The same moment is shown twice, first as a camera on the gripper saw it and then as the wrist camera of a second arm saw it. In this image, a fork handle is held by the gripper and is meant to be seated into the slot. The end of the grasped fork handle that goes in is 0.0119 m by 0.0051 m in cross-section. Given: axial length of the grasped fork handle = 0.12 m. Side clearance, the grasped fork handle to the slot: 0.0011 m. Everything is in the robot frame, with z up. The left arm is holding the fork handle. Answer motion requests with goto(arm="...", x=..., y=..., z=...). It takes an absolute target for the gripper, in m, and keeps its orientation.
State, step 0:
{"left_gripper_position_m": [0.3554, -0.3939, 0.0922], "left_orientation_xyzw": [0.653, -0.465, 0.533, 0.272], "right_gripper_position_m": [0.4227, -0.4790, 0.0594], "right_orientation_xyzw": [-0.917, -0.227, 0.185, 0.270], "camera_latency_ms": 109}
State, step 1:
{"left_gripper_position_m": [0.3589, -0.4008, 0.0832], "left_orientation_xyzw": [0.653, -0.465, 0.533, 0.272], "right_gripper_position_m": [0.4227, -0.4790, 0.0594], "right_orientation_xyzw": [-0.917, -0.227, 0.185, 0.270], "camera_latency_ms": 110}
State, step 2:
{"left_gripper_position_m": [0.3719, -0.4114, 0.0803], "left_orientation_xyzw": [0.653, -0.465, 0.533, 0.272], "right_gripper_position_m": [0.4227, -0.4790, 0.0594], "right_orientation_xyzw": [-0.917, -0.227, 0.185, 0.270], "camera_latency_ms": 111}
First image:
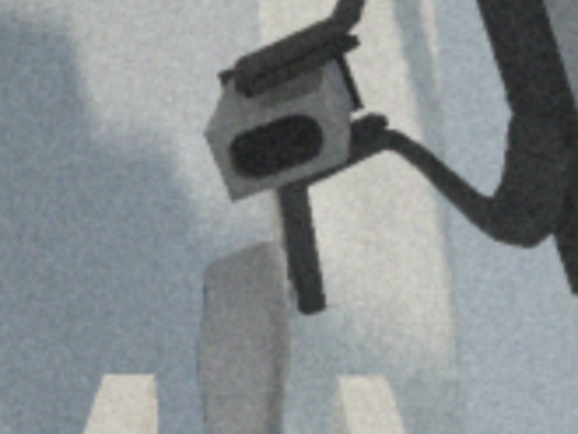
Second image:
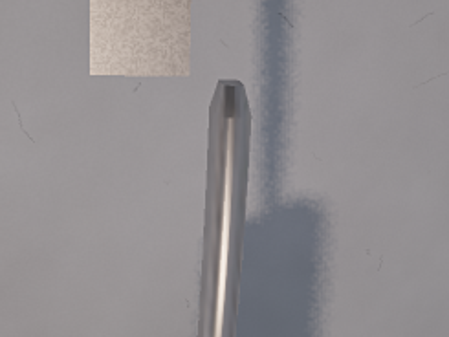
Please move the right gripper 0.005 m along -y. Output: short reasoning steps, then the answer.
Now at [0.4227, -0.4790, 0.0594]
Move by [0.0000, -0.0050, 0.0000]
x: 0.4227 + 0.0000 = 0.4227
y: -0.4790 - 0.0050 = -0.4840
z: 0.0594 + 0.0000 = 0.0594
Answer: goto(arm="right", x=0.4227, y=-0.4840, z=0.0594)
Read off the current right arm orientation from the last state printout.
[-0.917, -0.227, 0.185, 0.270]
